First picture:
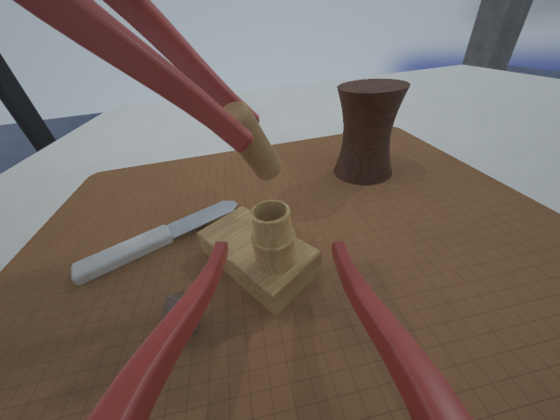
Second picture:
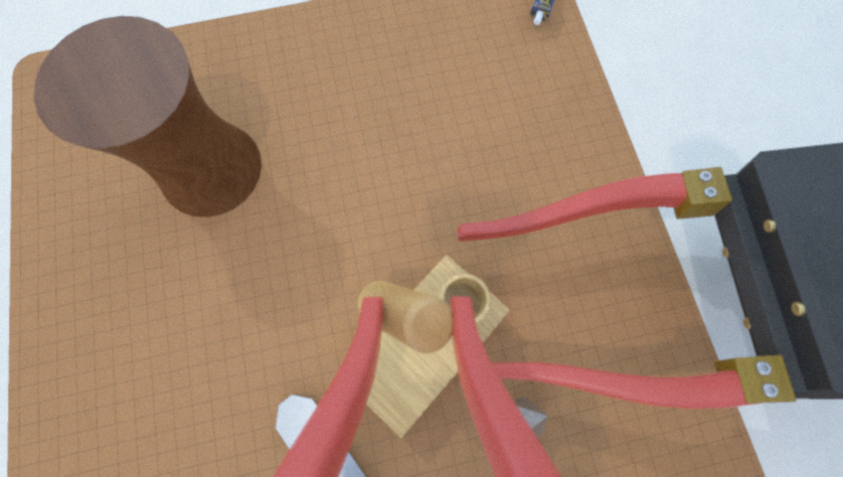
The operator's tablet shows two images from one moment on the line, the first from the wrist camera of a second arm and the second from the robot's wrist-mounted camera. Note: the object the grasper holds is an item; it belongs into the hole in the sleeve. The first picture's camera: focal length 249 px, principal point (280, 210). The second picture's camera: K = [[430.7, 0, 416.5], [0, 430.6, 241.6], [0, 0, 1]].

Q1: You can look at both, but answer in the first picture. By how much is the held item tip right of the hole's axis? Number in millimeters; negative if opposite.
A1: +3.0
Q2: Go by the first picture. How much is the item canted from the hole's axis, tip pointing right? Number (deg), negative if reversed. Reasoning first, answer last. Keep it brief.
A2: Tip at (269, 170)
30 mm back along its center line: (248, 138)
If it were straight, that would be at (263, 122)
The difference has a component of 17.4 px left
At about 1.84 px/mm, that's 17.4 / 1.84 = 9.5 mm
Its top leans asin(9.5 / 30) = 18° that way, so its tip points right
So: +18
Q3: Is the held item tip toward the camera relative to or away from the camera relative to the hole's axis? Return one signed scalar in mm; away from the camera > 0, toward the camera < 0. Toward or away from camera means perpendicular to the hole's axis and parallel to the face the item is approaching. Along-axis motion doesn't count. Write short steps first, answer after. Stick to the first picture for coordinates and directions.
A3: Tip at (269, 170), hole at (269, 210)
Gap along the axis ≈ 5.2 mm
Pushed straight in, it lands at (270, 177)
Its miss has a component of 32.5 px away from the camera
Scale that way ≈ 0.91 px/mm
Offset = 32.5 / 0.91 = 35.7 mm
So: +35.7
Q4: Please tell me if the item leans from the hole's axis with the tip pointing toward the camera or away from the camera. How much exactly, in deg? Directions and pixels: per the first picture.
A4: 24 deg away
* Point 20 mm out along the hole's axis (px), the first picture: (265, 177)
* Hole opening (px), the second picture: (465, 298)
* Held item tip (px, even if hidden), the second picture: (377, 302)
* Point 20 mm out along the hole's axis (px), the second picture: (471, 291)
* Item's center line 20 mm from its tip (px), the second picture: (396, 310)
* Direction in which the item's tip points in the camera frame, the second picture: [-0.43, -0.02, 0.90]
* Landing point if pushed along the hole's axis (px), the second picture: (378, 303)
